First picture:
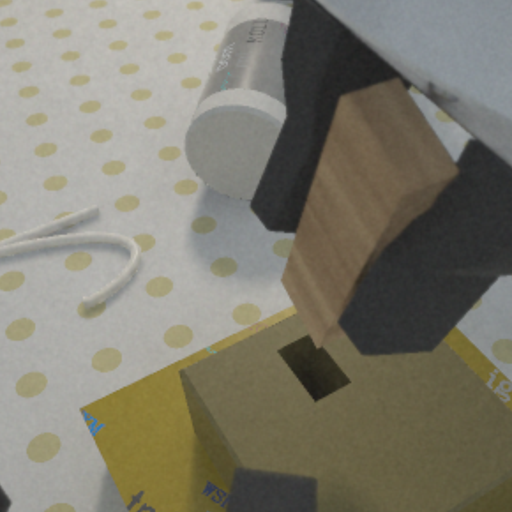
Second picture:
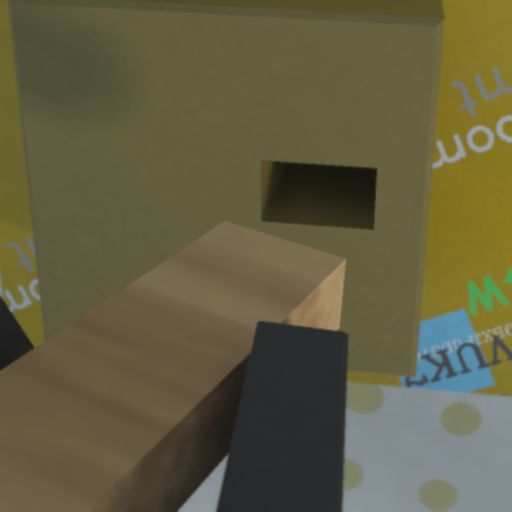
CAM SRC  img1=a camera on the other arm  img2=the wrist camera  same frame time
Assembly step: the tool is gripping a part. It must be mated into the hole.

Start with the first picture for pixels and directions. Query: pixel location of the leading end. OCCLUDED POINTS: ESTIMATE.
(317, 307)

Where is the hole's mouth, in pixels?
(313, 366)

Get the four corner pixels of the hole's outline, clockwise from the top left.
(276, 350), (311, 332), (351, 382), (315, 402)

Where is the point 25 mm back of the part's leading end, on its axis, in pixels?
(338, 262)

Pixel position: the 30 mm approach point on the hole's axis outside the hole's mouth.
(313, 295)

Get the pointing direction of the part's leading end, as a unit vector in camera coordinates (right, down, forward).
[-0.16, 0.39, 0.91]

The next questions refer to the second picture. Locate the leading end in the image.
(284, 270)

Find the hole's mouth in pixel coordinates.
(317, 195)

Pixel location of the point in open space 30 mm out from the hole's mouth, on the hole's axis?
(290, 280)

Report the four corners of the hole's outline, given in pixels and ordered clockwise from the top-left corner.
(260, 160), (377, 168), (373, 229), (260, 221)

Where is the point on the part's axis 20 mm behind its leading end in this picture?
(202, 341)

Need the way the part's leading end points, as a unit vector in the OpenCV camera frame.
[0.42, -0.28, 0.86]

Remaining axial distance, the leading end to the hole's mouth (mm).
26.8 mm

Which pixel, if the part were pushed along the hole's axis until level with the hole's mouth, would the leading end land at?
(309, 196)

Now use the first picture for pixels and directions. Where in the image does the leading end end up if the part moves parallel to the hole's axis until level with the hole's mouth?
(317, 369)

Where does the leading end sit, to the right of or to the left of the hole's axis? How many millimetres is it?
1.0 mm right

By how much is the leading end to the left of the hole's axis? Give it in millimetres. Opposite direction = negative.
-1.0

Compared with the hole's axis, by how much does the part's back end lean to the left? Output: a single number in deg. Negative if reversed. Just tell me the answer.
-10

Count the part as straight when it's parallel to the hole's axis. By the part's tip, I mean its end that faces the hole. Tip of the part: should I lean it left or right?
Right.

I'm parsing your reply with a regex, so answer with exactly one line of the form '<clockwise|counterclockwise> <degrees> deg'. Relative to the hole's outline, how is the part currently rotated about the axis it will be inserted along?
clockwise 3 deg

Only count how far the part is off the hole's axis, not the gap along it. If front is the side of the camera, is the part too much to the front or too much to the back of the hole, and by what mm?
Too much to the front, 1.1 mm.

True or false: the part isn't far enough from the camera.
True

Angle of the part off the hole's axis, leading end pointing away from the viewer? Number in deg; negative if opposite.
17

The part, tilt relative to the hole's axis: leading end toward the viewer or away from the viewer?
Away
